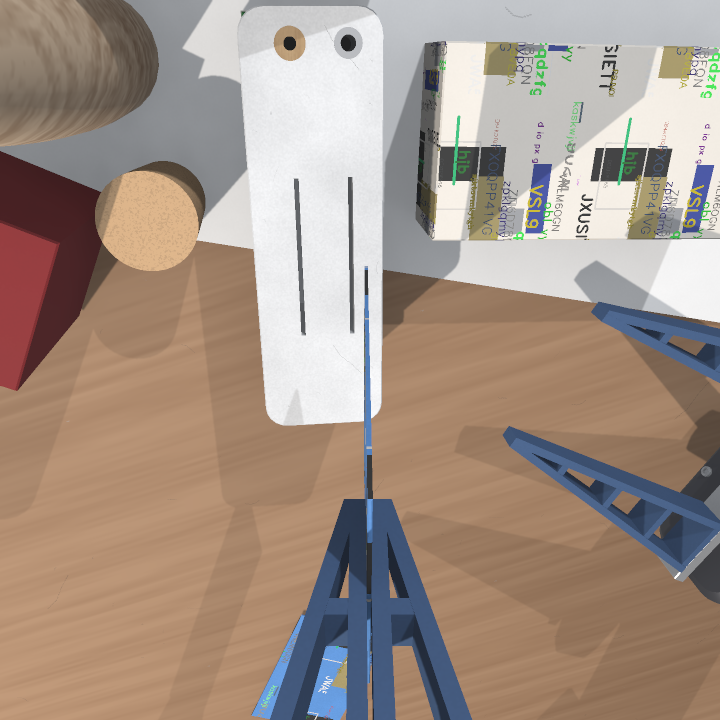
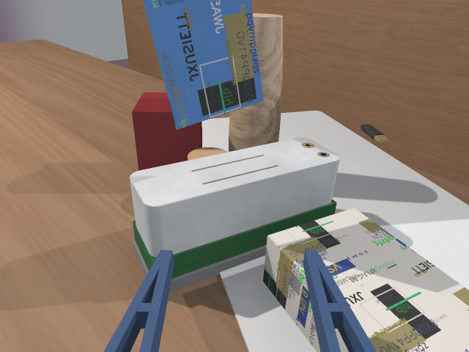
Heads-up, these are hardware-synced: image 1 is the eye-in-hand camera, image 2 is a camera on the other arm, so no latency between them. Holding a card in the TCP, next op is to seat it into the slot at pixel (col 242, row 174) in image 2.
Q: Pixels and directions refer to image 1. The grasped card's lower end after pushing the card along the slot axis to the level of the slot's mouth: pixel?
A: [353, 301]

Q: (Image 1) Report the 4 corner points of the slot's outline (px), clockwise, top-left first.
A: [347, 179], [352, 179], [354, 331], [350, 331]

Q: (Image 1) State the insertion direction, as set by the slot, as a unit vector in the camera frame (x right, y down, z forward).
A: [-0.10, -0.42, 0.90]

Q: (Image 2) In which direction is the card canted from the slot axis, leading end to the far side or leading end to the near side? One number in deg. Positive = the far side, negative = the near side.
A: 0

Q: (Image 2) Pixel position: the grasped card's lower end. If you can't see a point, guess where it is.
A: [222, 114]

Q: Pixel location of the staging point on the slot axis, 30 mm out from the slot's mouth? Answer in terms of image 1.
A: [359, 286]

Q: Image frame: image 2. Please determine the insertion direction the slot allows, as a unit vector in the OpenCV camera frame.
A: [-0.03, 0.87, 0.49]

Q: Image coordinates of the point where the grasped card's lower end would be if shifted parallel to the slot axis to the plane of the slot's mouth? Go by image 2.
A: [221, 179]

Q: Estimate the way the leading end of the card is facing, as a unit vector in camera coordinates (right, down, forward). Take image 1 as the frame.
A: [0.00, -0.56, 0.83]

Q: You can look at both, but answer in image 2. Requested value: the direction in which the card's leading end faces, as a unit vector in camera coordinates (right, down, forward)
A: [0.16, 0.86, 0.48]

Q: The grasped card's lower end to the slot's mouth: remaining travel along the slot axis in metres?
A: 0.041 m

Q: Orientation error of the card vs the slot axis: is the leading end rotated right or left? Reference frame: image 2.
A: right

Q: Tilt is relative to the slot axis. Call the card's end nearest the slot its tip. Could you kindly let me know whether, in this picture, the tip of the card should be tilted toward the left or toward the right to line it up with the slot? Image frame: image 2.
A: The tip should be tilted toward the left.

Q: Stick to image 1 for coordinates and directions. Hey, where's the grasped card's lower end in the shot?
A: [365, 349]

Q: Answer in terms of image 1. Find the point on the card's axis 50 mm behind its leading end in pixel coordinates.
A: [367, 467]

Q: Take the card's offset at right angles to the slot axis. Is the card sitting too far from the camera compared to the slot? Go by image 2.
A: No

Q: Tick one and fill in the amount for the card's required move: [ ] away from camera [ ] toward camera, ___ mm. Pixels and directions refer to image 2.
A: Away from camera, 8 mm

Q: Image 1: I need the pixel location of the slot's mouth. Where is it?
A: [351, 259]
